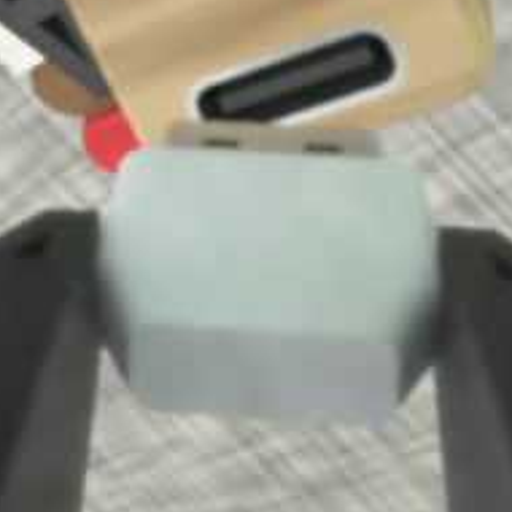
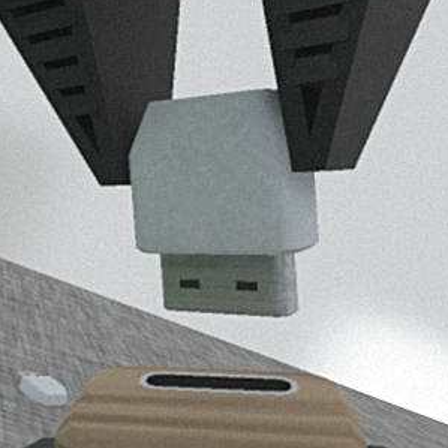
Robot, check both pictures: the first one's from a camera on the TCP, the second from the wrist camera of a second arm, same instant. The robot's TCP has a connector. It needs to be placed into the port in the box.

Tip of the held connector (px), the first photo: (272, 150)
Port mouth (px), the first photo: (294, 85)
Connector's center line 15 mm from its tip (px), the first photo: (266, 274)
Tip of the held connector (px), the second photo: (228, 310)
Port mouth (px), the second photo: (217, 383)
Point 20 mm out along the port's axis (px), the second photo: (218, 208)
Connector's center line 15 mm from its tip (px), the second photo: (219, 179)
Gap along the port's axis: 8.4 mm
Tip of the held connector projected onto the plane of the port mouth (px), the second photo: (228, 382)
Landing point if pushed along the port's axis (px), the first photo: (282, 94)
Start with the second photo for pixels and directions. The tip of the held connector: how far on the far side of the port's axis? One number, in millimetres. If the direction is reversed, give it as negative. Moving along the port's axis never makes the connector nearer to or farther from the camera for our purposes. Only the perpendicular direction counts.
0.4
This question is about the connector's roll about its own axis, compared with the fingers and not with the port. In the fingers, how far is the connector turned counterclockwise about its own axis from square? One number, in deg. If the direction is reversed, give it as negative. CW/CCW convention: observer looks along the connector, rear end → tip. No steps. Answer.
0.0
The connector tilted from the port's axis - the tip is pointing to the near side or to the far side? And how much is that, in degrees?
1.1° to the near side
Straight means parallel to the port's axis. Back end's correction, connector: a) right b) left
a
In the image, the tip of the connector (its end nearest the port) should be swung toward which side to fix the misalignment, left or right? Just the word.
left
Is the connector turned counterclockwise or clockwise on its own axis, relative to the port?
Clockwise
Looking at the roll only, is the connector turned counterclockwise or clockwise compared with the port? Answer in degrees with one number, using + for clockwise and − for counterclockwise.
25.6
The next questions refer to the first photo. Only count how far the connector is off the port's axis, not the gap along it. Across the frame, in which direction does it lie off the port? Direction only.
left
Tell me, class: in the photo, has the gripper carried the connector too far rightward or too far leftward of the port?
It has carried it too far leftward.
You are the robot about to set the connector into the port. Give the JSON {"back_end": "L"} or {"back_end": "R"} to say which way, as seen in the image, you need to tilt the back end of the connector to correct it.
{"back_end": "L"}
